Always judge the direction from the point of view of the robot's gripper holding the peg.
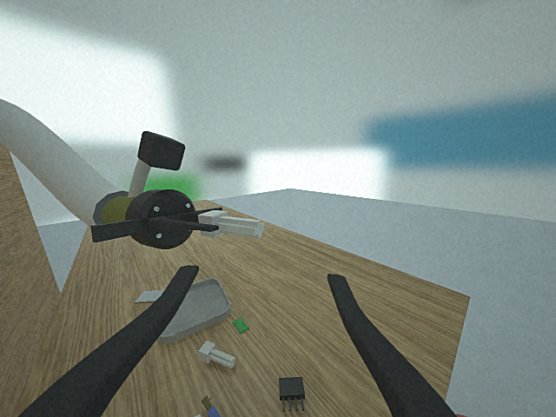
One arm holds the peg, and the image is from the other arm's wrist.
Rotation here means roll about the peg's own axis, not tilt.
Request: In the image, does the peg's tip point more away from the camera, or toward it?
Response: Toward
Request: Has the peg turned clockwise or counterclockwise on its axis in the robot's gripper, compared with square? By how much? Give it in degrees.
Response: Clockwise, 7 degrees
